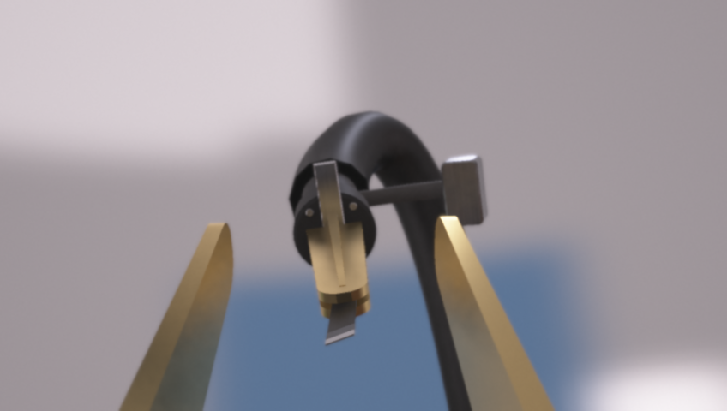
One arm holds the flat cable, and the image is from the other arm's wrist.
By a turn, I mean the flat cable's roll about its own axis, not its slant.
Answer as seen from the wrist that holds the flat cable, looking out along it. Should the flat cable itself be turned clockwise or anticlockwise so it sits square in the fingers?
anticlockwise

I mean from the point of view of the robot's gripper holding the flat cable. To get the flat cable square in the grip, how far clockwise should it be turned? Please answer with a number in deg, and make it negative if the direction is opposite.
-14

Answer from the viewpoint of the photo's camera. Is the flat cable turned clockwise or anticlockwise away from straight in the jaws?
anticlockwise

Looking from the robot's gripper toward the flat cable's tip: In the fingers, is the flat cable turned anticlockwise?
no
